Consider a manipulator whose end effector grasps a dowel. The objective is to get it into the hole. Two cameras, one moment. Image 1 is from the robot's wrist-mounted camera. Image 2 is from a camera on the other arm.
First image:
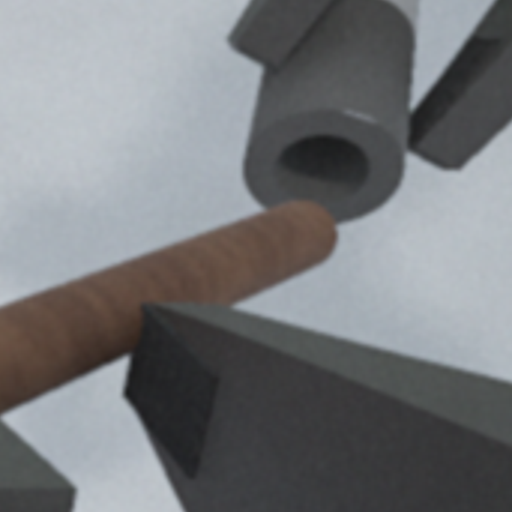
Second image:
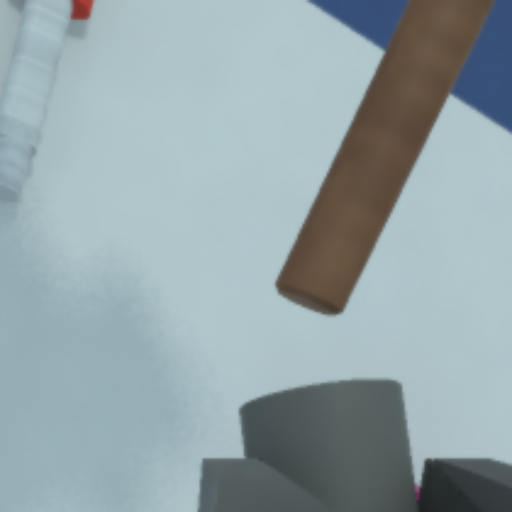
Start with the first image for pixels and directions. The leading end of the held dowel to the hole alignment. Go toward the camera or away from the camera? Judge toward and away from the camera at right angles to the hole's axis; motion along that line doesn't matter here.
toward

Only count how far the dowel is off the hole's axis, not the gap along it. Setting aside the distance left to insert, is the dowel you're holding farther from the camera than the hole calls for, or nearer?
Farther

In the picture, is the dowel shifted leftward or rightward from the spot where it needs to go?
It's shifted leftward.

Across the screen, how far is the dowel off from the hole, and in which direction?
1.0 mm to the left

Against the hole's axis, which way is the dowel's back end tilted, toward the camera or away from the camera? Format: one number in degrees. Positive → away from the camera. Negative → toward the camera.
-29

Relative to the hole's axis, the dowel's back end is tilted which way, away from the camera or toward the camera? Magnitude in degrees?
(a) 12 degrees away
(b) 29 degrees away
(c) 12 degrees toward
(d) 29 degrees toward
d

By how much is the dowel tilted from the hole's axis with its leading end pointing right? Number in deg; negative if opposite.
17

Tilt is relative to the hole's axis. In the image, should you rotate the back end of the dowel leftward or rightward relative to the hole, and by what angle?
Rightward, 17°
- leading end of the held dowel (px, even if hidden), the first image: (301, 234)
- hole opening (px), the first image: (321, 169)
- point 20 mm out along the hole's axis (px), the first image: (304, 279)
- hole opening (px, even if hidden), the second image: (318, 398)
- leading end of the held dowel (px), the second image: (305, 303)
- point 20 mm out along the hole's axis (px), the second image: (296, 223)
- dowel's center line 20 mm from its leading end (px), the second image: (388, 131)
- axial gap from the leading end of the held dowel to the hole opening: 11.2 mm
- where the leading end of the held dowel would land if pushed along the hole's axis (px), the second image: (318, 401)
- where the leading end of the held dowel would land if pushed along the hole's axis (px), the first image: (310, 175)

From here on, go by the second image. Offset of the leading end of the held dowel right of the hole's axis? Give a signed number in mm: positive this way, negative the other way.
-0.1

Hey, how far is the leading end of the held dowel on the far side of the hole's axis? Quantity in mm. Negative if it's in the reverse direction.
1.4

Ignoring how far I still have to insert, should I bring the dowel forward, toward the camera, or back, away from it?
I should bring it forward.
